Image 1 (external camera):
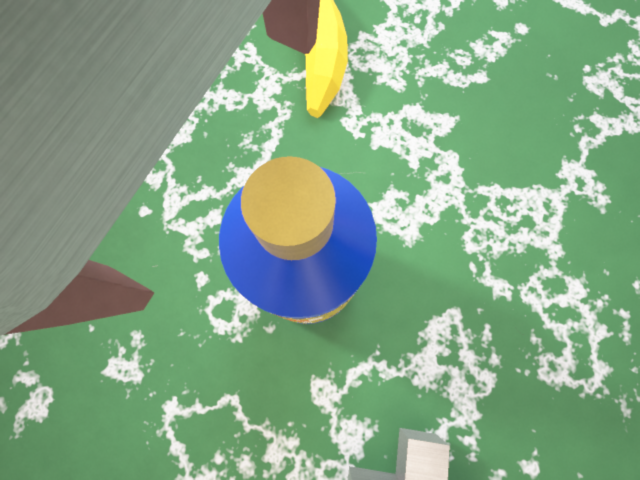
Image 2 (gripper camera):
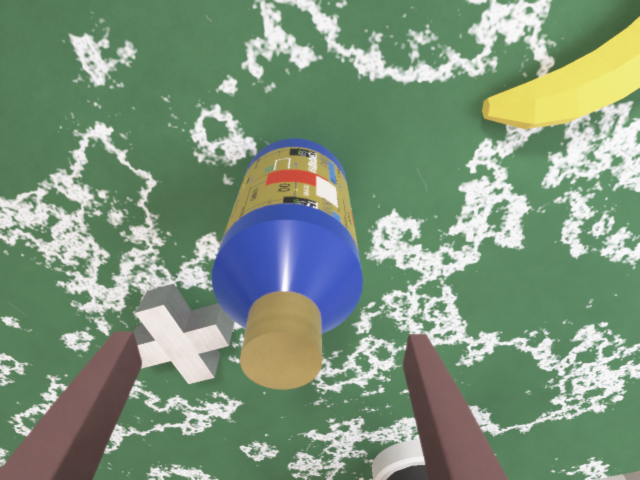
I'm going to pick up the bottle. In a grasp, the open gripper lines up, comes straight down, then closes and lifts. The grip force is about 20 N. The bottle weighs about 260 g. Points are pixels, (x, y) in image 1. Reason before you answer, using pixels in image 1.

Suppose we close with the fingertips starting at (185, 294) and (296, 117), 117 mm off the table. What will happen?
Way in: clear.
The fingers overlap it by 23 mm from their tips.
They meet a corner or a slope.
That's too steep for friction to hold.
Answer: It slips out as the fingers close.
